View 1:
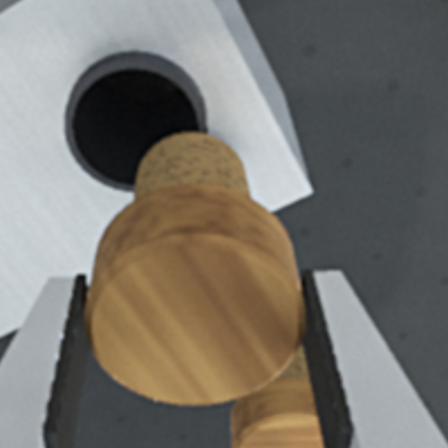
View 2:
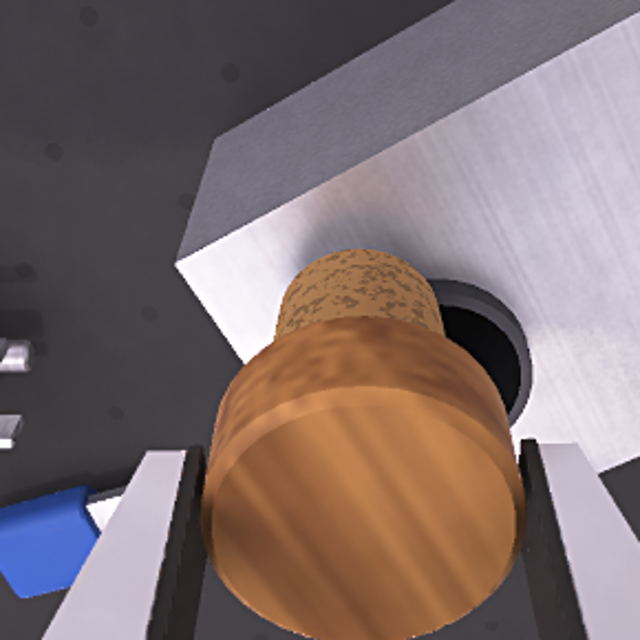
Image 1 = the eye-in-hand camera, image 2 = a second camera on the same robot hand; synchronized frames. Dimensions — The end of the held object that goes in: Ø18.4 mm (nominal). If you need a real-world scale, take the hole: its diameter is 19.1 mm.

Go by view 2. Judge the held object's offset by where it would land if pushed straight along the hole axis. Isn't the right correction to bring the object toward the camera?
No
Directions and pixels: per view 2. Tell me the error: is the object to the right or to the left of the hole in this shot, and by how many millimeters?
To the left, 7.7 millimeters
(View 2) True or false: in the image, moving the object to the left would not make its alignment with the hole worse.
False
